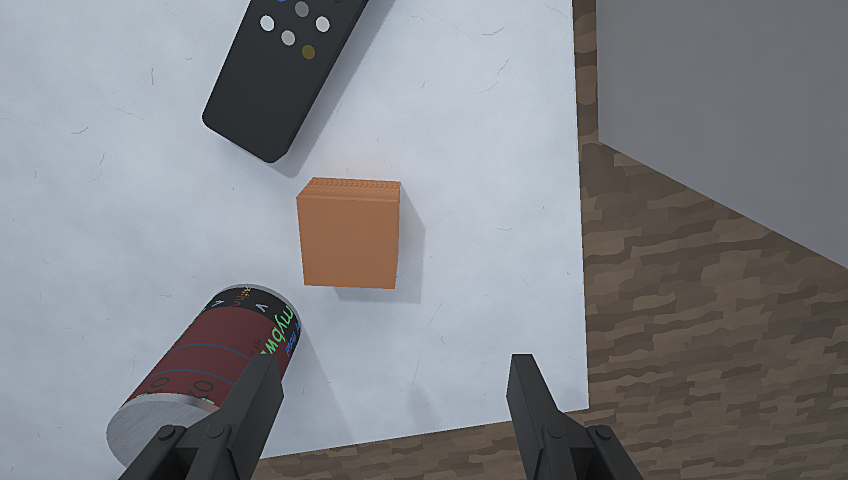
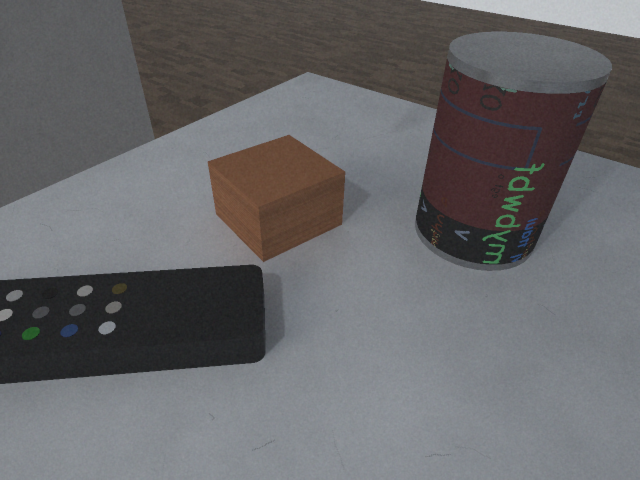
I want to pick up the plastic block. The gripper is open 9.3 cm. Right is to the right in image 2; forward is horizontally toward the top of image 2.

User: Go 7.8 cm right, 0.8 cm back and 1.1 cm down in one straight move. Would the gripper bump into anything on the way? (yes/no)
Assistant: no
